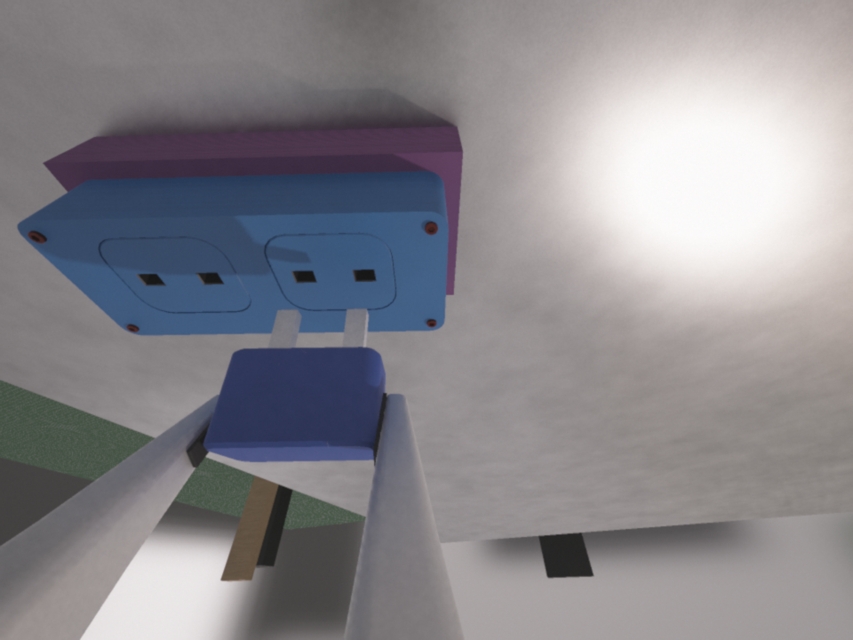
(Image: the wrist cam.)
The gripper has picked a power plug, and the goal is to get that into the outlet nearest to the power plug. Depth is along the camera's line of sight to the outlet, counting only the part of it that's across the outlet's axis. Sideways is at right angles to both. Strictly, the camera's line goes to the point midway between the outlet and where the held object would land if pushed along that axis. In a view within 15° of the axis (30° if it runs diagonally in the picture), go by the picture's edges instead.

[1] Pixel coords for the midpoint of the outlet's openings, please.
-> [334, 276]
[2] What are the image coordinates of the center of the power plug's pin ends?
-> [324, 311]
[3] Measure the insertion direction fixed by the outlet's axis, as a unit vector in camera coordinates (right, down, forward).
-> [0.00, -0.74, 0.67]
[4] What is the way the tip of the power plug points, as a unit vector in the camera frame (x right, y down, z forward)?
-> [-0.02, -0.85, 0.52]
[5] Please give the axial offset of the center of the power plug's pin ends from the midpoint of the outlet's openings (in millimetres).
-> 17.9
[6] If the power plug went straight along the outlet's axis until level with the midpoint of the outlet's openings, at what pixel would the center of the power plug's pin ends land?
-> [334, 276]
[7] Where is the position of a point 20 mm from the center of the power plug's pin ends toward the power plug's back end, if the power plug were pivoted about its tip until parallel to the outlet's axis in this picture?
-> [309, 362]
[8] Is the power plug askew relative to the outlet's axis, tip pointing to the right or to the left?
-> Left
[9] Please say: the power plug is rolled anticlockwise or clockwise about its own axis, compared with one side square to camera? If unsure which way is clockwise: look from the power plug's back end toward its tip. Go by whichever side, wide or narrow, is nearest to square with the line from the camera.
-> Anticlockwise
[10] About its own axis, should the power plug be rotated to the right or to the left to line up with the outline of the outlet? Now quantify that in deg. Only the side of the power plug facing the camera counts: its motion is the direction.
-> 1.4° left
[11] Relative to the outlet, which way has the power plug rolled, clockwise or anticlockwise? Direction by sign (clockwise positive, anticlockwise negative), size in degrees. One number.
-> 1.4
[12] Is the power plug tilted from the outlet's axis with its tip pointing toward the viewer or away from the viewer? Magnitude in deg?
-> 9.8° toward
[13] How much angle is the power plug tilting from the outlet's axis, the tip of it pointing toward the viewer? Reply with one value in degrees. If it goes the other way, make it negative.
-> 9.8
